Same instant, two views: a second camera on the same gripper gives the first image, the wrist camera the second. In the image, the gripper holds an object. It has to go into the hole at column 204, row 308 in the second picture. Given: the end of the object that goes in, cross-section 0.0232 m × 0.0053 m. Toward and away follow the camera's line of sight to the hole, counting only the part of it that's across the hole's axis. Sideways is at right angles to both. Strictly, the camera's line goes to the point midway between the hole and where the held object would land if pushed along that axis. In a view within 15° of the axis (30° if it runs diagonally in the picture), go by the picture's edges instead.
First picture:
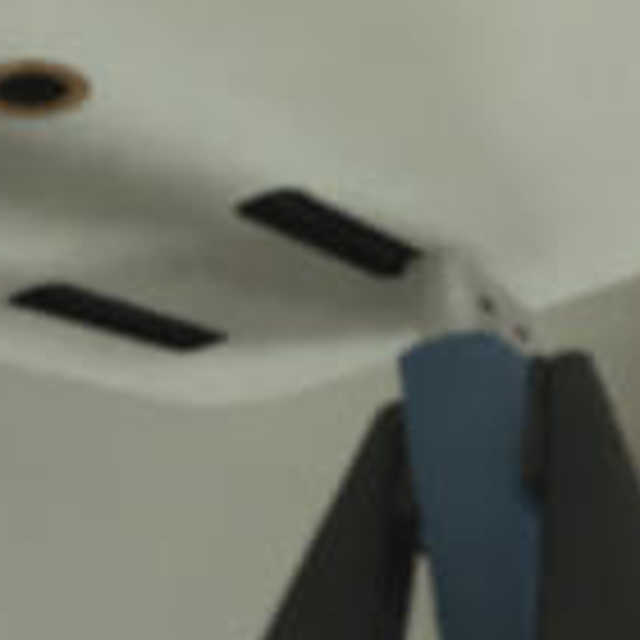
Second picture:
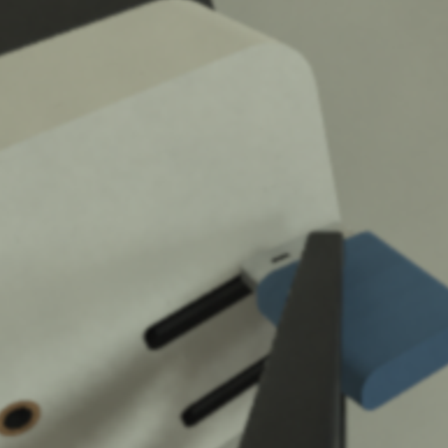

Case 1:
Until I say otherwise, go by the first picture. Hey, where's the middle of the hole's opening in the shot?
(342, 237)
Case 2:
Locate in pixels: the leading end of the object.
(472, 289)
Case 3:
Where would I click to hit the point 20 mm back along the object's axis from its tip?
(507, 492)
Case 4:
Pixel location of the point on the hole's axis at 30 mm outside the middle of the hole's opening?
(401, 594)
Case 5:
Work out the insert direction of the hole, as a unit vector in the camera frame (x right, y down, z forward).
[-0.20, -0.93, 0.31]
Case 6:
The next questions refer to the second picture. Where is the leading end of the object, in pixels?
(292, 250)
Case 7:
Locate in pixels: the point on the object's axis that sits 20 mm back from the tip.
(356, 302)
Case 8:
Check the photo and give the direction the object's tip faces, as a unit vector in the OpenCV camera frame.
[-0.63, -0.45, 0.63]
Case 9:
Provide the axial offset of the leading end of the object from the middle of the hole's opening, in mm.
0.3
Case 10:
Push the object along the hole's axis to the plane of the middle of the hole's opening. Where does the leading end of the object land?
(292, 249)
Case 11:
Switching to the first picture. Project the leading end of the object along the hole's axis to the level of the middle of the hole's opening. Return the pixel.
(471, 286)
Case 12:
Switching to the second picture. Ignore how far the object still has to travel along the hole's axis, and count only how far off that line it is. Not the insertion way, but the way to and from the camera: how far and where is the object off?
6.2 mm too far from the camera
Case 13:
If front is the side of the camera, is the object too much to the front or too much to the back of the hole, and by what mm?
Too much to the back, 6.2 mm.
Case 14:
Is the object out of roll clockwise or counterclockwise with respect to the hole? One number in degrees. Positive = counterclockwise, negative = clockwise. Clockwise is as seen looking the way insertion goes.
-8
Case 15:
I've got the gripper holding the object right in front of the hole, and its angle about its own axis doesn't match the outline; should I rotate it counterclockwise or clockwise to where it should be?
Rotate it 8° counterclockwise.
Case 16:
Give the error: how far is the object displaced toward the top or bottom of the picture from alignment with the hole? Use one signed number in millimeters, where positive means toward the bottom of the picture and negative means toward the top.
-19.0 mm
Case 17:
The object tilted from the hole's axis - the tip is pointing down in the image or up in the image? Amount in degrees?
1 degree up
